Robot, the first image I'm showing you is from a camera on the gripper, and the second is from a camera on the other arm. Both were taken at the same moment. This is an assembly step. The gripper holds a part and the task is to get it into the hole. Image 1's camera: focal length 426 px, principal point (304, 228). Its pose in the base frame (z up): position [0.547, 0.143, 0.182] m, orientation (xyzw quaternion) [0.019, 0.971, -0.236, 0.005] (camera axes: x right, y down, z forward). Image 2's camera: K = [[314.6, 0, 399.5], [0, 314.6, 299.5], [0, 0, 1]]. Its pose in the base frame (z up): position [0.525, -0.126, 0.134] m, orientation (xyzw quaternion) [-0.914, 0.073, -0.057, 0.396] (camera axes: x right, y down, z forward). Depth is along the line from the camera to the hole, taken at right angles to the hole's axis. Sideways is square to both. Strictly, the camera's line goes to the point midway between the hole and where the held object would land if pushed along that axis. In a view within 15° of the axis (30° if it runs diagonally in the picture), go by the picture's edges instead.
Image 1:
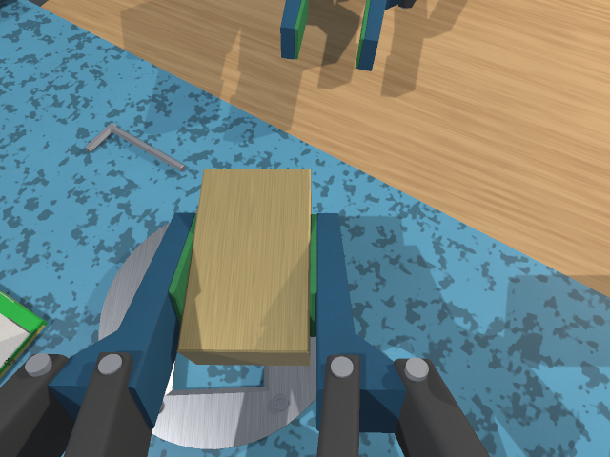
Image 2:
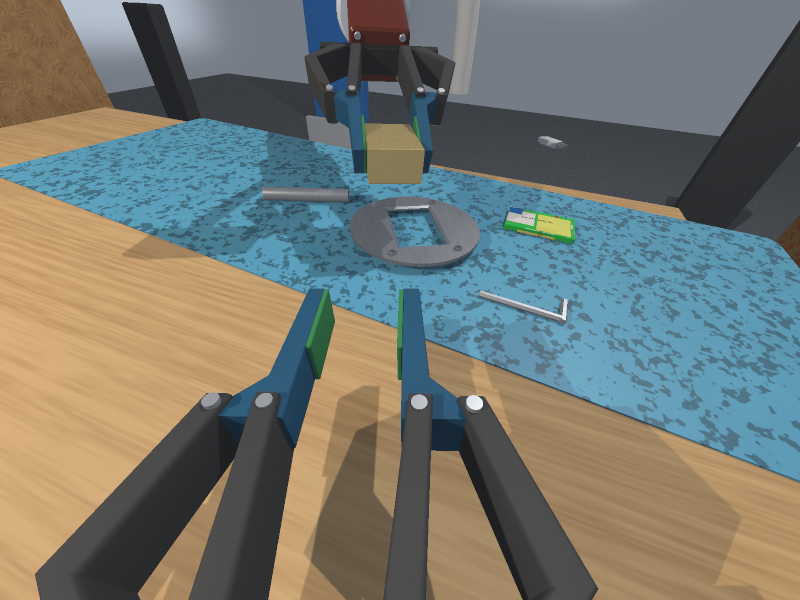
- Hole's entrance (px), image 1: (221, 314)
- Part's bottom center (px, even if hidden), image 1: (259, 276)
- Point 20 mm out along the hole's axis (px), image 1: (211, 299)
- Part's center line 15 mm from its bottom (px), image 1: (253, 258)
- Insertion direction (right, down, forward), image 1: [0.02, 0.46, 0.89]
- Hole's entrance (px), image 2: (415, 224)
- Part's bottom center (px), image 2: (390, 167)
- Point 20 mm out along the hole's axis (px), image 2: (417, 200)
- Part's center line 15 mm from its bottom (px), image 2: (391, 144)
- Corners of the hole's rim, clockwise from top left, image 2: (387, 208), (428, 206), (447, 242), (399, 245)
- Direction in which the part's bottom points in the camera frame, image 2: [-0.05, 0.74, 0.67]
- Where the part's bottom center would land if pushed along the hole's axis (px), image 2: (389, 225)
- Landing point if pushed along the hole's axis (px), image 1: (271, 314)

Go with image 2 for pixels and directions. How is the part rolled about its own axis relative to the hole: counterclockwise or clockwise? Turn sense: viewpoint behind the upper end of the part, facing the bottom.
Clockwise

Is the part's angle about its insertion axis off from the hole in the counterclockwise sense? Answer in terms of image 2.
No.

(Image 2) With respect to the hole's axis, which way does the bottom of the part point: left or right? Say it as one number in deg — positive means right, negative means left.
0

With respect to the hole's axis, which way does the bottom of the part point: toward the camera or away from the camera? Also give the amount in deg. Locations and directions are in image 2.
1° toward

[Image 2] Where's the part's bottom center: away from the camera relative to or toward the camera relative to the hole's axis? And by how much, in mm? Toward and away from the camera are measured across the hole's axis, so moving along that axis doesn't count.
3.6 mm toward

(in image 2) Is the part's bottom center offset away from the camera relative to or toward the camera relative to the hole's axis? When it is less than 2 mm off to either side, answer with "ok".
Toward

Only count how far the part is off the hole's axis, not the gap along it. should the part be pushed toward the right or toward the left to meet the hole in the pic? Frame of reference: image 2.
toward the right

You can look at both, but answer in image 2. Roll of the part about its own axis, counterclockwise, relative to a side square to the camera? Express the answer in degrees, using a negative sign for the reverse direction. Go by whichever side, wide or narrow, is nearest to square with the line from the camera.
7
